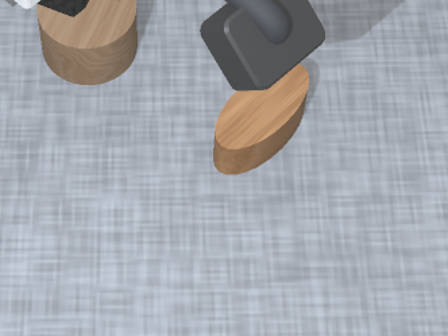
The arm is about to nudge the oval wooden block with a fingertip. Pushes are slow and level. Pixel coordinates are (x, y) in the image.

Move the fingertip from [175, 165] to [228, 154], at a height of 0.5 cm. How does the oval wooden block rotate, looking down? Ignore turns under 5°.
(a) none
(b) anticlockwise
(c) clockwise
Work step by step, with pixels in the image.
In the image, it goes mostly right.
The center of mass is at [260, 118]. Projected to the push's height, it's at [259, 127].
The push's line passes below the center of mass.
Pushing right, below the center of mass, turns it counterclockwise.
Answer: b
